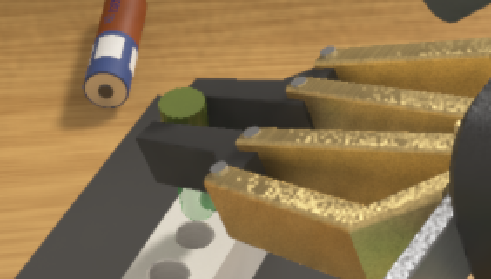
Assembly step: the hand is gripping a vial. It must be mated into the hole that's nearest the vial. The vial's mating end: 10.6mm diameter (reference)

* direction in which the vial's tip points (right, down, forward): [0.05, 0.66, 0.75]
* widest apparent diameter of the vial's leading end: 31 px
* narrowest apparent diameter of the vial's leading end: 22 px
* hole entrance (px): [194, 234]
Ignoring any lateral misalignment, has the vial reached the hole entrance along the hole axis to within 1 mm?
no
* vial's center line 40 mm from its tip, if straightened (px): [201, 106]
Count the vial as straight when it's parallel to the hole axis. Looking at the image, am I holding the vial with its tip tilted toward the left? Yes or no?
No
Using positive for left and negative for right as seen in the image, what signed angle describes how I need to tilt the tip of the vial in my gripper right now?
7°
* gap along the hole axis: 7.5 mm
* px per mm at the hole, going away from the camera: 2.3
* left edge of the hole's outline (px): [174, 234]
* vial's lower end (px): [199, 209]
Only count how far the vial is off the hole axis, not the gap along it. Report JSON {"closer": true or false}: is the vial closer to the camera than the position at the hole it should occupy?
{"closer": false}
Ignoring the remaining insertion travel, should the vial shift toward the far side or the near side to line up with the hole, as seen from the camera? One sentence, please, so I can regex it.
It should shift toward the near side.
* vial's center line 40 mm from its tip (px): [183, 110]
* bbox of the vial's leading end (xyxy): [183, 198, 214, 220]
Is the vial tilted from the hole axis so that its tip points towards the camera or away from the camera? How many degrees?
away, 2°
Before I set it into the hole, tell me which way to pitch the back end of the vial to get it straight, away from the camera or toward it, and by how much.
Away from the camera by 2°
